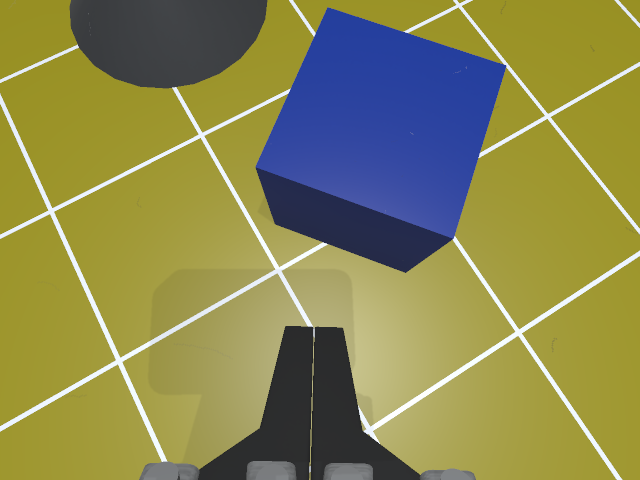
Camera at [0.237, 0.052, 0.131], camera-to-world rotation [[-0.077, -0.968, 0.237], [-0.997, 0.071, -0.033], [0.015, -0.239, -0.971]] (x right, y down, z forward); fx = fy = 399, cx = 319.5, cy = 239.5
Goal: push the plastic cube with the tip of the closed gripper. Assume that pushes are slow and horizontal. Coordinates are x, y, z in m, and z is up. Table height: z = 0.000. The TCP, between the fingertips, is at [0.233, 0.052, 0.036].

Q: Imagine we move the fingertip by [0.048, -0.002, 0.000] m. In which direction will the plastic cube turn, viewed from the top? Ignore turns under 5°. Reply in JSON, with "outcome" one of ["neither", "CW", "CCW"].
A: {"outcome": "CW"}

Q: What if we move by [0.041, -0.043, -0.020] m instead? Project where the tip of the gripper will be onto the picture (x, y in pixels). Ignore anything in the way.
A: [442, 202]

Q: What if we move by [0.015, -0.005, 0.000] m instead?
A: [327, 285]
